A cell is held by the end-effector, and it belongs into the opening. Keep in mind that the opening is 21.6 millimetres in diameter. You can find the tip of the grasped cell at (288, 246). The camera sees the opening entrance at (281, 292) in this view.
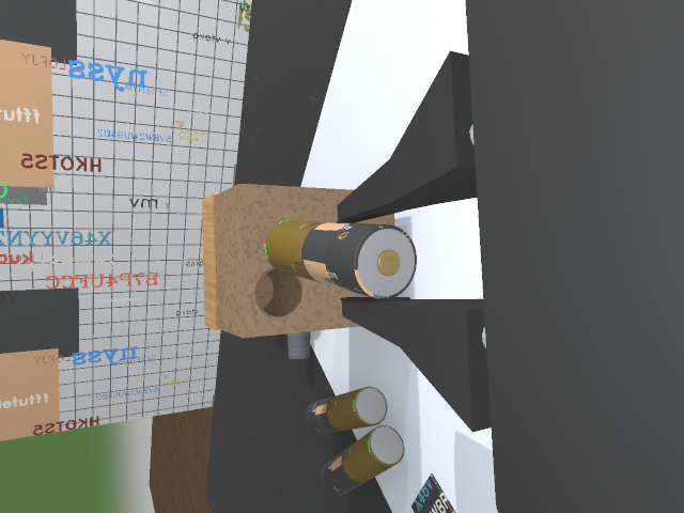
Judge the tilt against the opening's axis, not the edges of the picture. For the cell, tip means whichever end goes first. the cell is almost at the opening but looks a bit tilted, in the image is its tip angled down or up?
its tip is angled up.

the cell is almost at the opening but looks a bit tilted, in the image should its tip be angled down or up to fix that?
its tip should be angled down.

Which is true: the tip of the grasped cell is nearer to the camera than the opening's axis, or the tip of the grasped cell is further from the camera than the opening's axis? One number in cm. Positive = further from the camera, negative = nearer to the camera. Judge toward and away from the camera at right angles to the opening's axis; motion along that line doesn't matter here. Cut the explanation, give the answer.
-0.66

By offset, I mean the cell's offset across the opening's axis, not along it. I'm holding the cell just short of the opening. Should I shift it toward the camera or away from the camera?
I should shift it away from the camera.

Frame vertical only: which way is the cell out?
Toward the top
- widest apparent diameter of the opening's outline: 49 px
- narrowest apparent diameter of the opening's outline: 45 px
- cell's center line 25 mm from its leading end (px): (316, 250)
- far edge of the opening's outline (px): (303, 292)
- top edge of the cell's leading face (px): (290, 220)
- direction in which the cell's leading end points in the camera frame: [-0.48, -0.08, 0.87]
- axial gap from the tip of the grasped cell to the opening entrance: 2.34 cm
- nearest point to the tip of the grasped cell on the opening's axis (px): (303, 295)
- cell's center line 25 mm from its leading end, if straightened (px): (316, 243)
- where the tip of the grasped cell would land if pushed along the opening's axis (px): (267, 248)
